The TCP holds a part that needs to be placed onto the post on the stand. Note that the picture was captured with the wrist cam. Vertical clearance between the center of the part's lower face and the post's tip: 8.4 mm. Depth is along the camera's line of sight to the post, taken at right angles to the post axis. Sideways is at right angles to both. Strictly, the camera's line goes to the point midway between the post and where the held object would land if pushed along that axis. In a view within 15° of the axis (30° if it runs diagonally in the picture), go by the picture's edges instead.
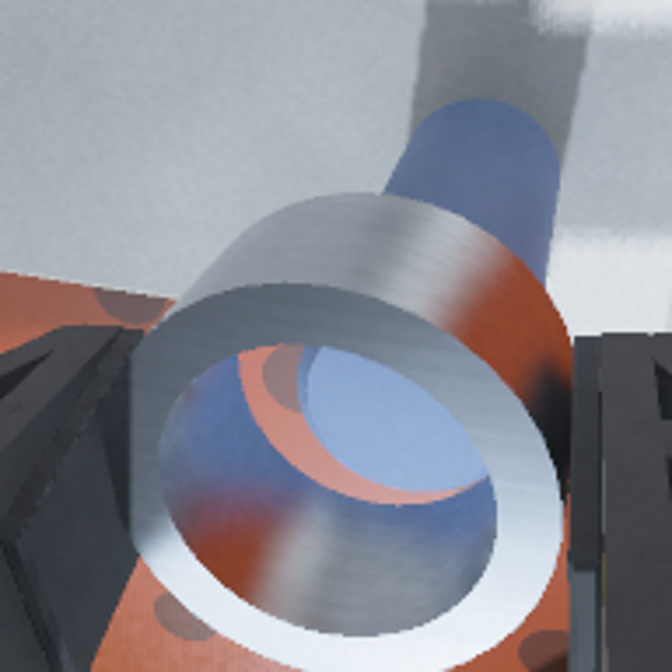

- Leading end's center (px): x=379, y=381
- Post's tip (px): x=408, y=405
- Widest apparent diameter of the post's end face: 208 px
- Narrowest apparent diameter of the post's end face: 170 px
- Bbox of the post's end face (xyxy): [308, 313, 511, 488]
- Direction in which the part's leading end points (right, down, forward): [0.06, -0.34, 0.94]
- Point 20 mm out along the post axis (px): x=348, y=603
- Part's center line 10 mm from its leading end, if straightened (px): x=343, y=482
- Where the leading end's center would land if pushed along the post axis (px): x=403, y=314
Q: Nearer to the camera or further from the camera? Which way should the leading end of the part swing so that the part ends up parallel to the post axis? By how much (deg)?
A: Nearer, 2°
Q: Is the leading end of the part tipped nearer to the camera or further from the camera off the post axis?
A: Further
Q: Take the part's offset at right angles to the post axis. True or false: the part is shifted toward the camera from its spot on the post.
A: True
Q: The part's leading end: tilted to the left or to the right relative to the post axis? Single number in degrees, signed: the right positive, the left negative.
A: +3
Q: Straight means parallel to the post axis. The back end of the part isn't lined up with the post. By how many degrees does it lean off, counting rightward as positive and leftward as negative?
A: -3°
